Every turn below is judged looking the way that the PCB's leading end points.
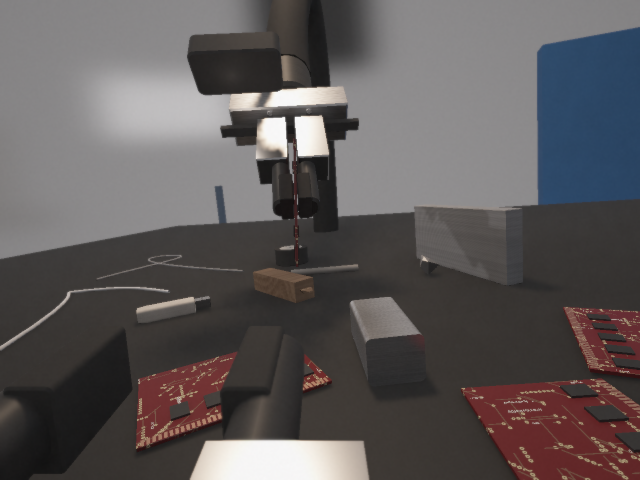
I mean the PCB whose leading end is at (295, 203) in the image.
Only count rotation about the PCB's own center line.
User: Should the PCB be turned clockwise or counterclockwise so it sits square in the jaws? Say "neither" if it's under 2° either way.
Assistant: Clockwise

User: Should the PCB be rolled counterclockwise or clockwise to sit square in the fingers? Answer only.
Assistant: Clockwise
